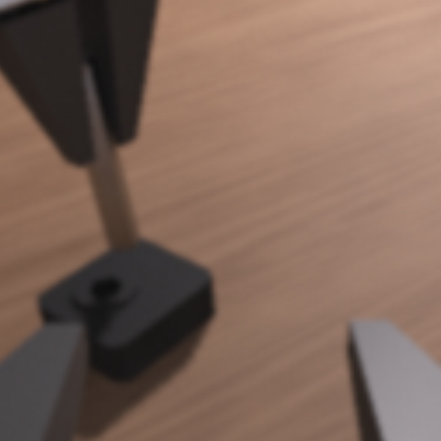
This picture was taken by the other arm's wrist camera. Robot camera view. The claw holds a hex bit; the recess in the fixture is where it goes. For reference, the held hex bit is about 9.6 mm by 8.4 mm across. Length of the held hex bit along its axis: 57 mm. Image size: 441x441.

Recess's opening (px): (104, 287)
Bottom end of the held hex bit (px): (124, 243)
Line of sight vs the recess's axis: 53°
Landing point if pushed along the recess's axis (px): (130, 271)

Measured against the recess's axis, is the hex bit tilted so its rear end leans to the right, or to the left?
Left

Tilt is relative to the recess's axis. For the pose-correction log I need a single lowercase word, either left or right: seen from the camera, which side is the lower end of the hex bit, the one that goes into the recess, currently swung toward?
right

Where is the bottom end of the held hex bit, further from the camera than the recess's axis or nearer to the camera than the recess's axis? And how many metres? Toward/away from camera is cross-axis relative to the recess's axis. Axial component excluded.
Further, 0.0054 m

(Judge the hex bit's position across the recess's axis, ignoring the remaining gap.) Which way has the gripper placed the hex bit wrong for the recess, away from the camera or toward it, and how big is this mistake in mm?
Away from the camera, 5.4 mm.

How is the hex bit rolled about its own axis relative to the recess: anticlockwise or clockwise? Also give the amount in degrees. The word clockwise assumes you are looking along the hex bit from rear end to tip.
Hard to tell from this view: probably between 28° clockwise and 14° anticlockwise. A closer look or another angle would help.
